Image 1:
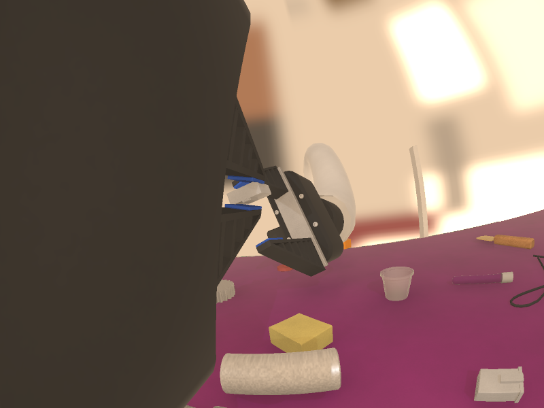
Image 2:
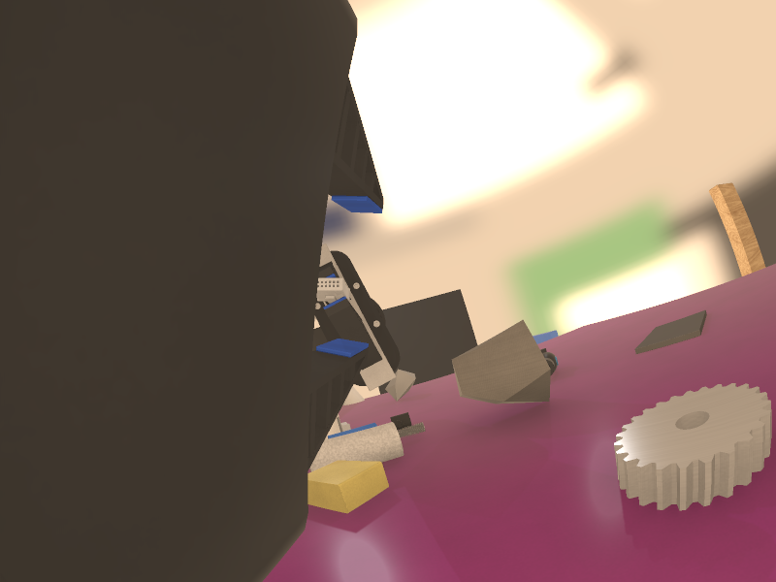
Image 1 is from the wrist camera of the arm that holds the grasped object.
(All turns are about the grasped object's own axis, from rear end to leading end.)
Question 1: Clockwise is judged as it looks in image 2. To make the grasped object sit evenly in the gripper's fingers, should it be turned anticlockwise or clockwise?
Anticlockwise
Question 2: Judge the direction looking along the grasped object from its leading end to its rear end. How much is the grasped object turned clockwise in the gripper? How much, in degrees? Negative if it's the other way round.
+28
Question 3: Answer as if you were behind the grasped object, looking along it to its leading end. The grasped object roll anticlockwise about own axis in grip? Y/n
Yes
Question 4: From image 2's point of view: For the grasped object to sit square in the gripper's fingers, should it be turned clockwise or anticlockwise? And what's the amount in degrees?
Anticlockwise, 28 degrees
